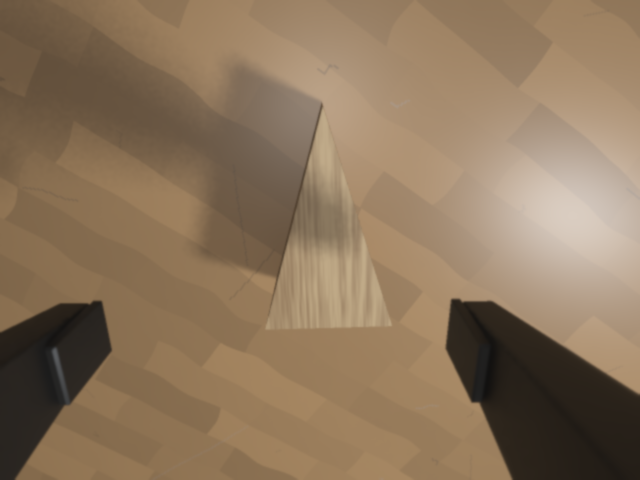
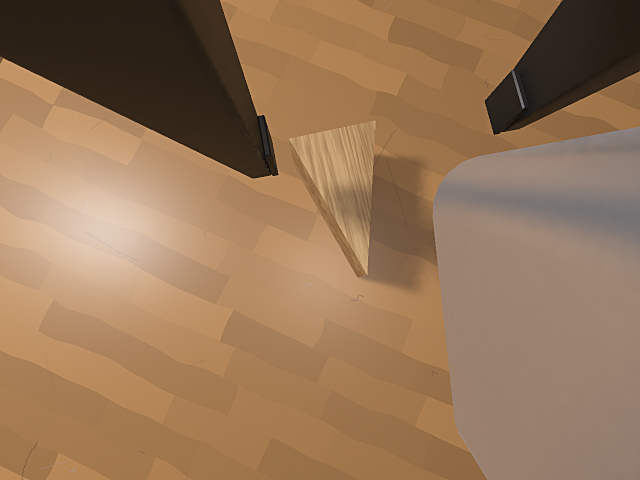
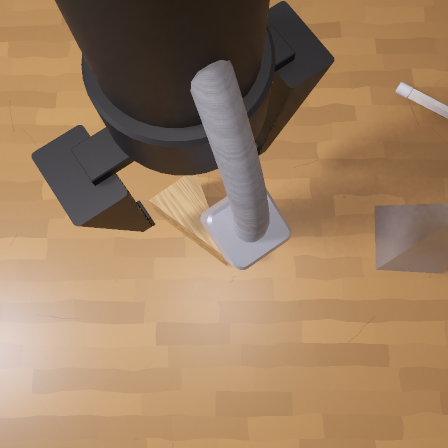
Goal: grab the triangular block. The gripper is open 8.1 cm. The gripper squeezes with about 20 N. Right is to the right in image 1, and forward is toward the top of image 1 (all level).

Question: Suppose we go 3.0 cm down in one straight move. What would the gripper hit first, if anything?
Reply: Nothing
